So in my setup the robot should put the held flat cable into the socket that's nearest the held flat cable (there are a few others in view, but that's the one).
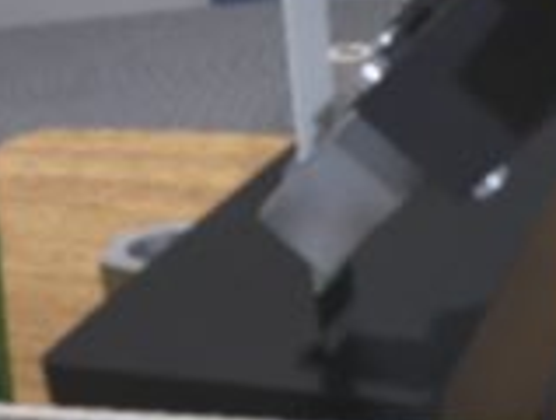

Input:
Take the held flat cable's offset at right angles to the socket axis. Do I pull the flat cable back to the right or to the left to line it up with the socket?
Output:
left
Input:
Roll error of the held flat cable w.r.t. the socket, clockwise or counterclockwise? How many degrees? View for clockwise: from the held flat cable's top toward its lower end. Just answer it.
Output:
clockwise, 4.9 deg
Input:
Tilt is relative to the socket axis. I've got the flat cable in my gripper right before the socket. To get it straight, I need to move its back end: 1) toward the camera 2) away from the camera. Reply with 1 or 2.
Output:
2
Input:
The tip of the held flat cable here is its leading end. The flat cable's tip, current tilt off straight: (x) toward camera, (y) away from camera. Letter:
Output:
y
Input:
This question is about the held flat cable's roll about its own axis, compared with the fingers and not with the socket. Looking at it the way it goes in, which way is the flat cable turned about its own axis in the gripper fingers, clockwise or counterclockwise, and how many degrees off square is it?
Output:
16.2° clockwise
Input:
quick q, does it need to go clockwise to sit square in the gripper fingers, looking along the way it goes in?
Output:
no
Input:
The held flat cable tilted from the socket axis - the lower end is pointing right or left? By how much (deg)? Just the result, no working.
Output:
right, 1.5 deg
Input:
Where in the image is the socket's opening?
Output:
(328, 342)
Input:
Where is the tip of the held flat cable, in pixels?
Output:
(340, 337)
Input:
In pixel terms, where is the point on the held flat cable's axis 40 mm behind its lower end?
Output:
(311, 69)
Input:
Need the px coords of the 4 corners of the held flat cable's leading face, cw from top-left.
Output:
(350, 319), (357, 320), (329, 355), (322, 354)
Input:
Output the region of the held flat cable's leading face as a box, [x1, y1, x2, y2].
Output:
[322, 319, 357, 355]
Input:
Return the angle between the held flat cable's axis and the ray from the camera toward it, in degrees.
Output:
59.2 deg
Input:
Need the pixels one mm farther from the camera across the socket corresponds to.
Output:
3.1
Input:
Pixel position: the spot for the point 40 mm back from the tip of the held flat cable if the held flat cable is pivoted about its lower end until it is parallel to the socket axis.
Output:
(319, 62)
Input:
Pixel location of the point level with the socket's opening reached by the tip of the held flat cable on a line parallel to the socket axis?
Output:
(340, 343)
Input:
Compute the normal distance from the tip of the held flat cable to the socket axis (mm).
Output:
1.9 mm
